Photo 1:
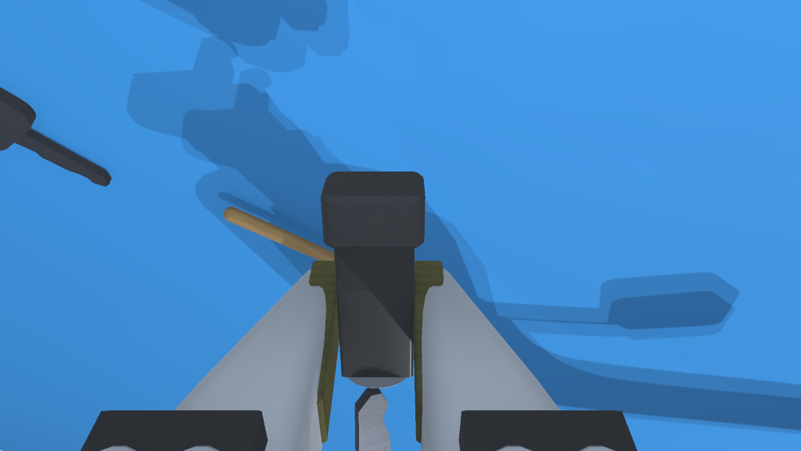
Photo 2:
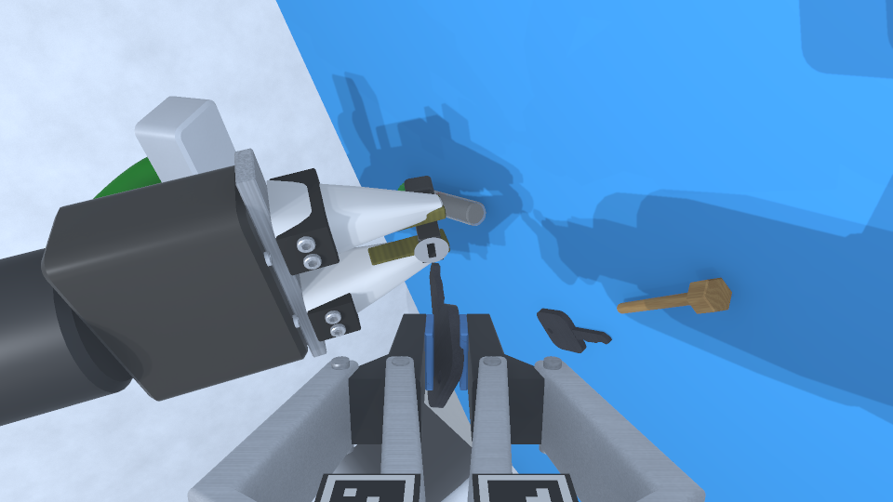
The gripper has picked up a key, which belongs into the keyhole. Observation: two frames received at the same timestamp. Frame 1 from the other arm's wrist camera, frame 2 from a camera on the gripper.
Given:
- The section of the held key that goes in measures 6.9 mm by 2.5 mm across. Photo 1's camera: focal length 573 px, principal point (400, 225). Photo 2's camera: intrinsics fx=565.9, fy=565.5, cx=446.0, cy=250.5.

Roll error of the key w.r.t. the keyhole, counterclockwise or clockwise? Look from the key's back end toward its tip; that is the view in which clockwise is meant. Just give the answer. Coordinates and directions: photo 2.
clockwise
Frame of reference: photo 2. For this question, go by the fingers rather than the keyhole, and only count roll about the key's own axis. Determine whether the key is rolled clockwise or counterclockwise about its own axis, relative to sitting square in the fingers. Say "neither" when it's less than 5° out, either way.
clockwise
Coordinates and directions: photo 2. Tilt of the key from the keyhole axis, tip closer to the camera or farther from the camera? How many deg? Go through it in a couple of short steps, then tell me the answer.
If it were straight, the key would be seen about 46° from end-on
It's seen about 47° from end-on
Its back end leans 47 - 46 = 1° farther from the camera, so its tip points closer to the camera
Answer: 1° closer
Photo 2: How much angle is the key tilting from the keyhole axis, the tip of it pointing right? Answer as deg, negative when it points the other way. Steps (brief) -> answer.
Tip at (434, 264)
50 mm back along its center line: (445, 386)
If it were straight, that would be at (459, 382)
The difference has a component of 14.2 px left
At about 3.33 px/mm, that's 14.2 / 3.33 = 4.3 mm
Its back end leans asin(4.3 / 50) = 5° that way, so its tip points right
Answer: 5
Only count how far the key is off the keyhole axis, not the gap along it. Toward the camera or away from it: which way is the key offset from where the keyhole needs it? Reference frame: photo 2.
Away
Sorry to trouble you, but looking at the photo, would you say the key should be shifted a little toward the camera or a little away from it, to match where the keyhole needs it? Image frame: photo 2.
toward
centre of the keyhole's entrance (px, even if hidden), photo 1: (377, 363)
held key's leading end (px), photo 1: (374, 390)
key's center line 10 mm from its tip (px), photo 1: (374, 432)
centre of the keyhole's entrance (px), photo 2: (431, 250)
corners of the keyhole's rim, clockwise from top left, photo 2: (426, 244), (434, 242), (436, 256), (428, 258)
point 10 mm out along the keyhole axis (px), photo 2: (435, 269)
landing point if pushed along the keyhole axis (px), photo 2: (432, 252)
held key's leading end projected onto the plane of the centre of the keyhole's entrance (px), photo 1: (373, 363)
